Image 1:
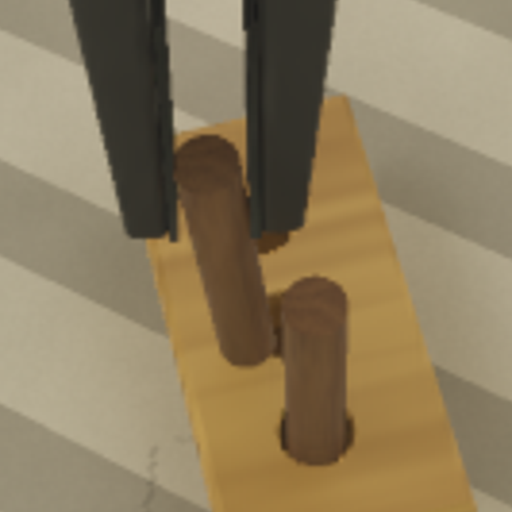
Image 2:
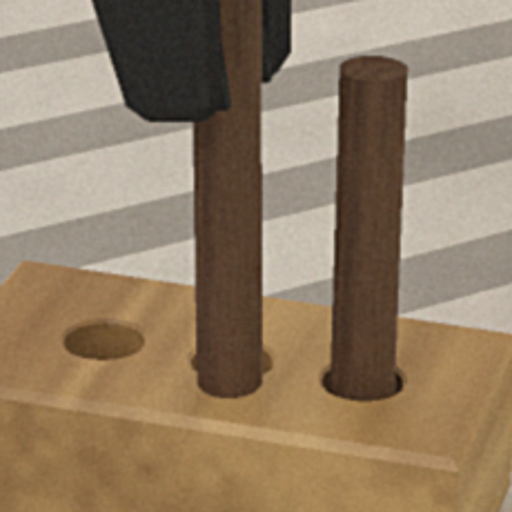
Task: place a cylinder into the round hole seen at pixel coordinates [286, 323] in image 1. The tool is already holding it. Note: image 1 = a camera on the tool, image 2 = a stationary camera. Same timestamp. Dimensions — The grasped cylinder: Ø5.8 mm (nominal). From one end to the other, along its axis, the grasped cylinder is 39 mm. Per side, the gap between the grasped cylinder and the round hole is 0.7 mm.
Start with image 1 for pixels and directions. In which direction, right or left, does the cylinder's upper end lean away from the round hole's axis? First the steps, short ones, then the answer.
Tip at (246, 342)
30 mm back along its center line: (216, 211)
If it were straight, that would be at (235, 207)
The difference has a component of 18.7 px left
At about 11.28 px/mm, that's 18.7 / 11.28 = 1.7 mm
Its upper end leans asin(1.7 / 30) = 3° that way, so its tip points right
Final answer: left
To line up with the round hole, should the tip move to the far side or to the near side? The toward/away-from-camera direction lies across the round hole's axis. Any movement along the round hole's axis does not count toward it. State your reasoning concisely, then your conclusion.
Image 1: tip at (246, 342), round hole at (286, 323)
Image 2: tip at (229, 380), round hole at (232, 358)
Let g be the gap along the axis, d the offset away from image 1's camera, and s the offset to the right in image 1
s ≈ -4.1 mm
In image 1 it looks -1.8 mm out along the axis: 0.41 g + 0.91 d + 0.02 s = -1.8
In image 2 it looks -1.9 mm out along the axis: 0.88 g + 0.23 d + 0.43 s = -1.9
Solving: g = 0.4 mm, d = -2.1 mm
Final answer: far side
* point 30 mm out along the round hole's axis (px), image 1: (280, 186)
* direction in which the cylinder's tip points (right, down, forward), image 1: [0.13, 0.43, 0.89]
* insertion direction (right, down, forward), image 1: [0.08, 0.44, 0.89]
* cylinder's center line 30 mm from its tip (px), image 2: (226, 74)
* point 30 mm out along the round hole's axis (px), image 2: (235, 49)
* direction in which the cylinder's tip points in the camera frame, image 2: [-0.03, 0.88, 0.47]
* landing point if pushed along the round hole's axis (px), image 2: (229, 383)
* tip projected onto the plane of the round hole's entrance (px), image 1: (247, 343)
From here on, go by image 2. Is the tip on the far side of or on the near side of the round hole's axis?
near side
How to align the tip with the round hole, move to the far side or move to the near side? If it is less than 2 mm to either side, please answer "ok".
far side
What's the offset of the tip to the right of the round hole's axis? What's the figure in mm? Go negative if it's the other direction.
-0.2
